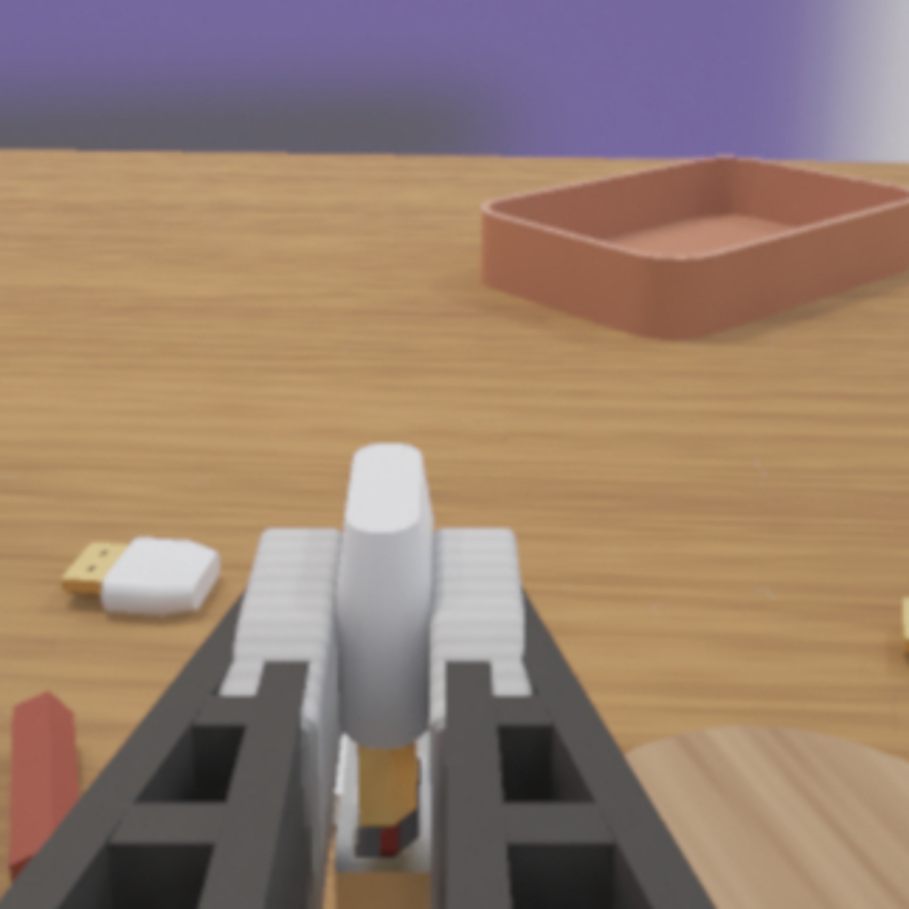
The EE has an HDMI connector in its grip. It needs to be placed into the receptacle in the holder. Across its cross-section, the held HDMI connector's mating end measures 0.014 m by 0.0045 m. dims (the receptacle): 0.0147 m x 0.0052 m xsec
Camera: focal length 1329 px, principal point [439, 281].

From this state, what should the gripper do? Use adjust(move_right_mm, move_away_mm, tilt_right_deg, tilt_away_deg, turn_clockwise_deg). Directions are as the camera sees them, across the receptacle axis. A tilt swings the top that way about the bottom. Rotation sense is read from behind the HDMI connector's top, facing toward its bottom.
adjust(0.0, 0.1, 0, 0, 0)
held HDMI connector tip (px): [390, 771]
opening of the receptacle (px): [390, 796]
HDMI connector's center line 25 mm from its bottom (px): [385, 496]
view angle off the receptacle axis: 52 degrees
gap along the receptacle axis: 3 mm
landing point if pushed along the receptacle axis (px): [390, 797]
